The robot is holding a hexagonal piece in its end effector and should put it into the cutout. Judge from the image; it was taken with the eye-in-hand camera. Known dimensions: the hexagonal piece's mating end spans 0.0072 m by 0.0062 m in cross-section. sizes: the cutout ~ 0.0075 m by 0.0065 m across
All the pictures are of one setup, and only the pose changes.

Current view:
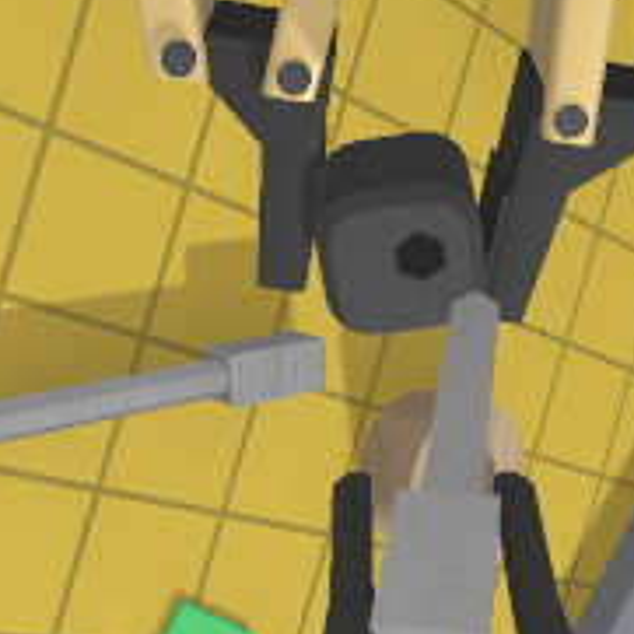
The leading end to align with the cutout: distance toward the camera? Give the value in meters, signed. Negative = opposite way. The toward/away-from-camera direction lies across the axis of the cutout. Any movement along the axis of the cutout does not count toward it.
0.005
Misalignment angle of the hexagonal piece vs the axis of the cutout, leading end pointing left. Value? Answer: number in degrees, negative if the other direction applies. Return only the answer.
-8
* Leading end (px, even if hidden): (475,314)
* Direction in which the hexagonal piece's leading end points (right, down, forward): [0.14, -0.49, 0.86]

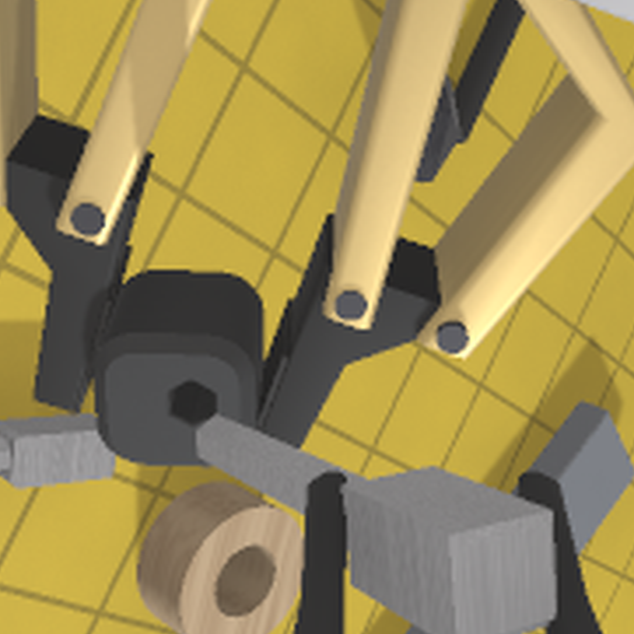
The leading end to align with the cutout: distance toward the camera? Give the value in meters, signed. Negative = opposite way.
-0.002
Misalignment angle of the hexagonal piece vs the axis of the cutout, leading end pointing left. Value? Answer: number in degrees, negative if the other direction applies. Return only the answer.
20
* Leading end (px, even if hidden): (217,439)
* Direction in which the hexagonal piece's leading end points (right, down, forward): [-0.44, -0.13, 0.89]

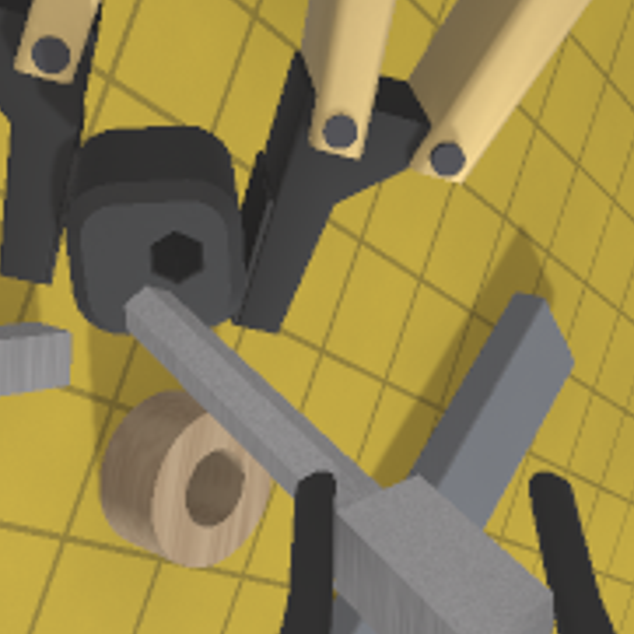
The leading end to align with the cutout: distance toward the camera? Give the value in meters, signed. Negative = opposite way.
0.003
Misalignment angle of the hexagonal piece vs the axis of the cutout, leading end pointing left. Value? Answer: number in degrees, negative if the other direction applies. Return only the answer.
27
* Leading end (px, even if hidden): (146,308)
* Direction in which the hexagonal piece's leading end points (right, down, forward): [-0.57, -0.49, 0.66]

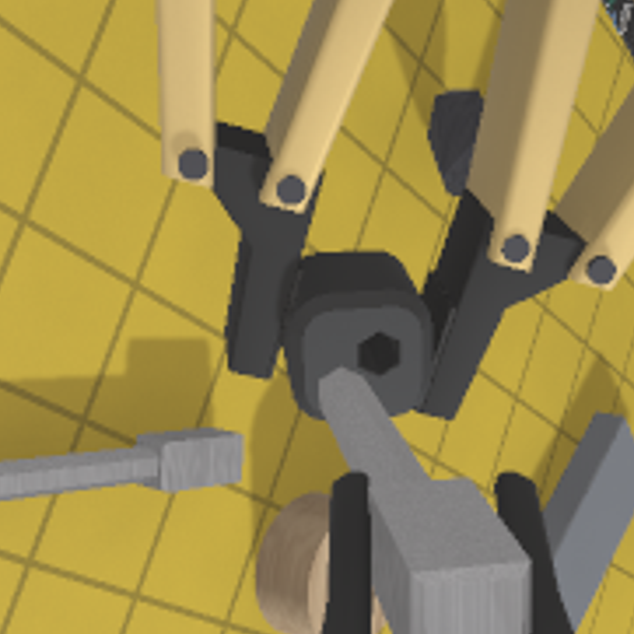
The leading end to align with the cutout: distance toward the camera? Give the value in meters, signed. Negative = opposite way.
-0.009
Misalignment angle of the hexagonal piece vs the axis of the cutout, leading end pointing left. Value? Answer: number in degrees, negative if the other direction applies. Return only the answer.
4
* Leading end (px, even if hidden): (341,390)
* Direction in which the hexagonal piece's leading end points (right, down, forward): [-0.16, -0.27, 0.95]
